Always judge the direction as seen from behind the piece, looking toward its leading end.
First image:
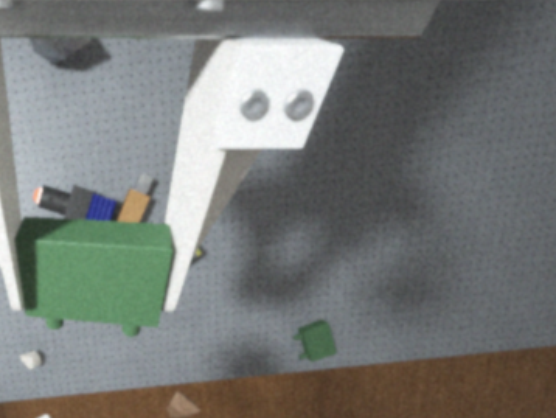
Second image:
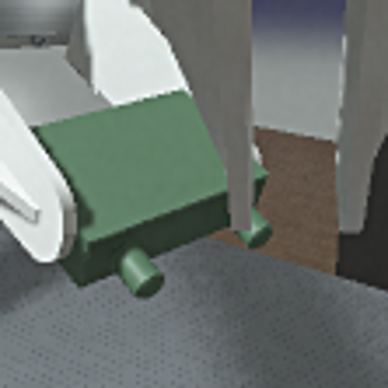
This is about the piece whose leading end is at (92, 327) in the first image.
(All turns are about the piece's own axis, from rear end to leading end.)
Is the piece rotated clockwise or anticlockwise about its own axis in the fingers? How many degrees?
7° clockwise
